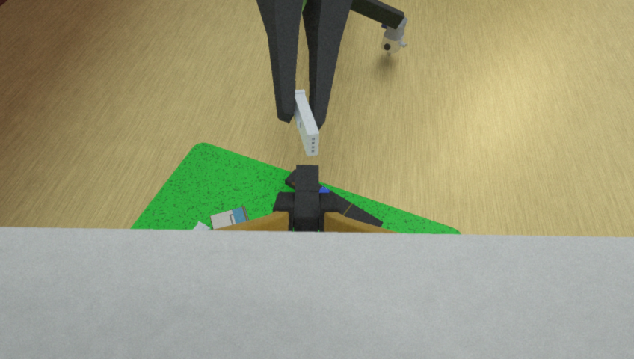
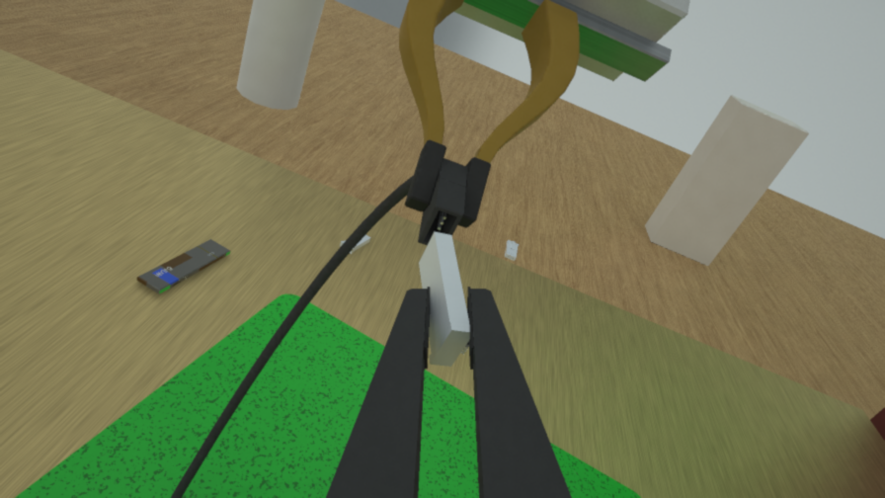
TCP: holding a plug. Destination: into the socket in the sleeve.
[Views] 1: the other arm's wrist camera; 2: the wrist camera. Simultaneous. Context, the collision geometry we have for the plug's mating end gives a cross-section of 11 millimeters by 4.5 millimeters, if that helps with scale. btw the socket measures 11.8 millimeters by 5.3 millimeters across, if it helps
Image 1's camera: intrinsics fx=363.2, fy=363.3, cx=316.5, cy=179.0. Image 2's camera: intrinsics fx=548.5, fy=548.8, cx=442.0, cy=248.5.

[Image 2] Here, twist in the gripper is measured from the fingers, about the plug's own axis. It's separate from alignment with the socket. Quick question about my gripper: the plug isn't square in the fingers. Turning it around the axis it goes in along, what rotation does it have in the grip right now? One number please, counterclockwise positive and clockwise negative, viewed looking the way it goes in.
-21.8°
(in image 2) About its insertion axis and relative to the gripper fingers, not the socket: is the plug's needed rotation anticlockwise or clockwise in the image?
anticlockwise
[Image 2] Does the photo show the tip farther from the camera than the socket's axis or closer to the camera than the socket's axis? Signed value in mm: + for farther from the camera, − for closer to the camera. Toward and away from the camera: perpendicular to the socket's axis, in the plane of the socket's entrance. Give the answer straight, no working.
-4.8
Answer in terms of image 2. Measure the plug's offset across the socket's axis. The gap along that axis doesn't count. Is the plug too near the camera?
Yes
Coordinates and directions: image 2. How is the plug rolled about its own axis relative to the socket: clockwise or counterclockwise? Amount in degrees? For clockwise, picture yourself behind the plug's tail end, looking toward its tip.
Counterclockwise, 0.1°
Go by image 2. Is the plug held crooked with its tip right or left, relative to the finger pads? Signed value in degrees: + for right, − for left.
-7.9
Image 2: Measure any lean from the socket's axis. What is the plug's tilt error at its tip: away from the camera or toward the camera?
The tip is off by 3.8° toward the camera.
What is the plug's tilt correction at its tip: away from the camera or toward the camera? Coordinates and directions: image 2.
The tip needs 3.8° away from the camera.
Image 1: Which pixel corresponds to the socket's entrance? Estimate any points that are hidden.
(307, 178)
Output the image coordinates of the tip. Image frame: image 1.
(313, 145)
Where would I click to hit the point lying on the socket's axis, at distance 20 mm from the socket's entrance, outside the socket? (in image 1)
(307, 143)
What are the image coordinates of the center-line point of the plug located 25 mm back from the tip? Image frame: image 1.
(300, 108)
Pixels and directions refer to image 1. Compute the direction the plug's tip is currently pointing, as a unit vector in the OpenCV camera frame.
[0.22, 0.69, -0.68]
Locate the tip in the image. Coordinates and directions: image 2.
(434, 248)
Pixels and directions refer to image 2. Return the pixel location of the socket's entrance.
(440, 229)
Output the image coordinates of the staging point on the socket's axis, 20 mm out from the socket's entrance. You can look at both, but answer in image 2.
(433, 280)
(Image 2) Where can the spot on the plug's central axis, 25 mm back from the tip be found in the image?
(448, 331)
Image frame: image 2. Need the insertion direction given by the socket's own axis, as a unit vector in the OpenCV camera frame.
[0.07, -0.65, 0.76]
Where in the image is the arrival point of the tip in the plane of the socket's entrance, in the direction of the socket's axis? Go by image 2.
(439, 215)
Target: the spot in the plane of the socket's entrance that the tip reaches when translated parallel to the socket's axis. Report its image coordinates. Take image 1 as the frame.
(312, 169)
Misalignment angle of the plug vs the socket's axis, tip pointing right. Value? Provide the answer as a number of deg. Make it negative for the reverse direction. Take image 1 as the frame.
12.7
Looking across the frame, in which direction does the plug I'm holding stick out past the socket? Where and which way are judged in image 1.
To the right.
